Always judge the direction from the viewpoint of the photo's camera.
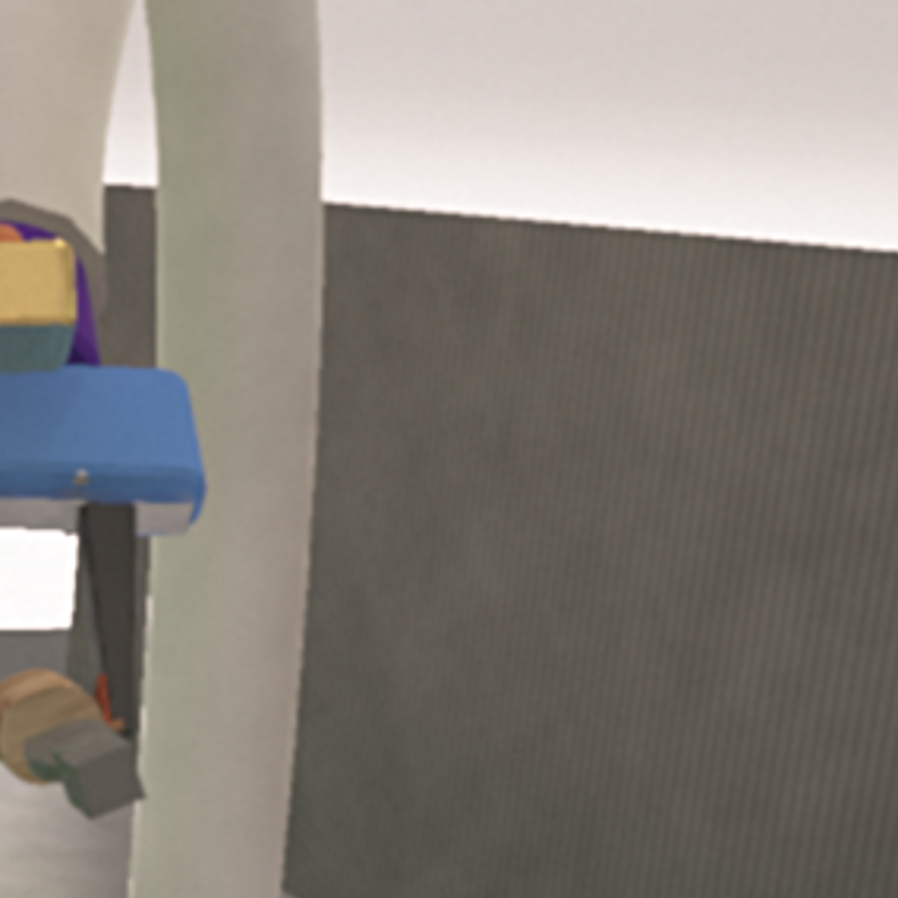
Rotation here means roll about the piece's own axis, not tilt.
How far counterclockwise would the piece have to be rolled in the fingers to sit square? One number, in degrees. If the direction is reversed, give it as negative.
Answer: -22
